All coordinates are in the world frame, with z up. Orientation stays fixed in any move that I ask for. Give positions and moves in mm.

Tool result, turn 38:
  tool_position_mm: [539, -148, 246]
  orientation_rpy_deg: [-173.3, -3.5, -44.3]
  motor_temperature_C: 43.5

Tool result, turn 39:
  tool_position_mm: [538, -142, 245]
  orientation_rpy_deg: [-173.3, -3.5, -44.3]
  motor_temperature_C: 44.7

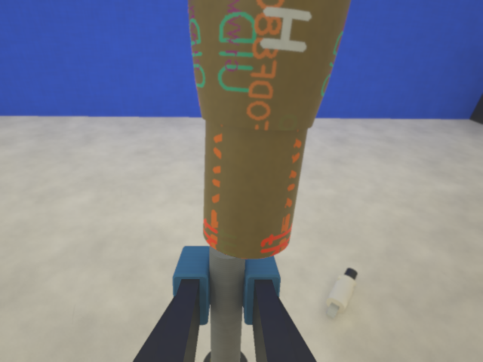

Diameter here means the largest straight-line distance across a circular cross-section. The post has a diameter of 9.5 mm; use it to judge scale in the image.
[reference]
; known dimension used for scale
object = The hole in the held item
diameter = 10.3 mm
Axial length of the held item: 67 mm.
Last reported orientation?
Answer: [-173.3, -3.5, -44.3]

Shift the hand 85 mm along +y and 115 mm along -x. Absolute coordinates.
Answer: [423, -57, 245]
